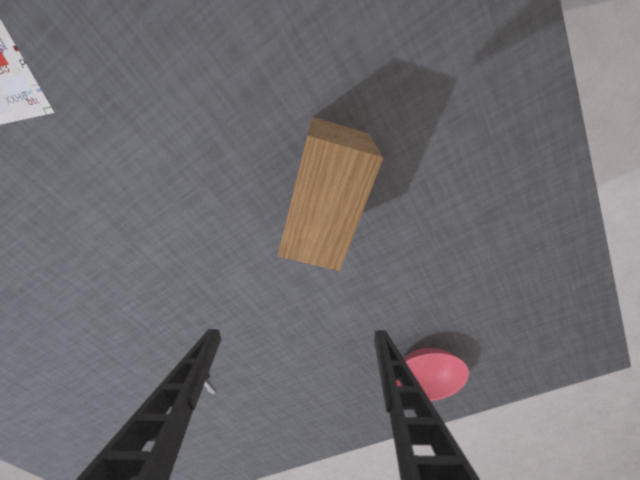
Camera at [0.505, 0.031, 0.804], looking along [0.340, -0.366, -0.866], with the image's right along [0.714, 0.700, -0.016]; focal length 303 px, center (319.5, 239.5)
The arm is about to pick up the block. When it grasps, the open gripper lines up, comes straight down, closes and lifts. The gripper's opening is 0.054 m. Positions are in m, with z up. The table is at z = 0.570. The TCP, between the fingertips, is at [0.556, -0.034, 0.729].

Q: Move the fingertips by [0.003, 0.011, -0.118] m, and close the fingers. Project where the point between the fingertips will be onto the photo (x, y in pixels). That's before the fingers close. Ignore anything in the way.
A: [325, 194]

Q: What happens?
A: It's held firmly, and lifts cleanly.
